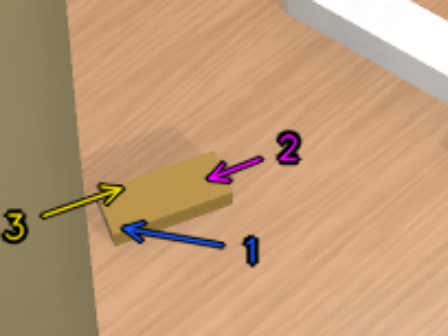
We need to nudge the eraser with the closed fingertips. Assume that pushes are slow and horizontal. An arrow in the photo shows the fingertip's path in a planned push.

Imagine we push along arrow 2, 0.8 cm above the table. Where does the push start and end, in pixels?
From [260, 159] to [209, 178]

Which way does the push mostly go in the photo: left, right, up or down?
left

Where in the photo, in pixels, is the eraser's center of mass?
[164, 198]

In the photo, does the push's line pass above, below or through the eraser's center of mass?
Through it

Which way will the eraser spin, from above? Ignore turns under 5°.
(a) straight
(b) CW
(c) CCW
a
